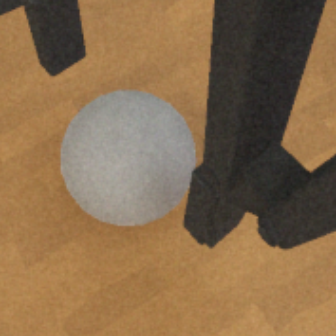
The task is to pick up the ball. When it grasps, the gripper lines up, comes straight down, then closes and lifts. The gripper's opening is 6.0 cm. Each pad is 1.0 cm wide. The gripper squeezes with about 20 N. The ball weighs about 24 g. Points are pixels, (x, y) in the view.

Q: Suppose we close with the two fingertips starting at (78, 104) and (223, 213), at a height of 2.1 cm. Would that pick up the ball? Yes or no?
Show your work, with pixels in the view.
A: Way in: clear.
The fingers overlap it by 2.2 cm from their tips.
Width at the pads: 4.2 cm
Once gripped, the pads press on it head-on.
Weight: about 24 g
Center of mass: (128, 157), 0.4 cm horizontally from the middle of where it's gripped
The pads can hold that.
Answer: Yes
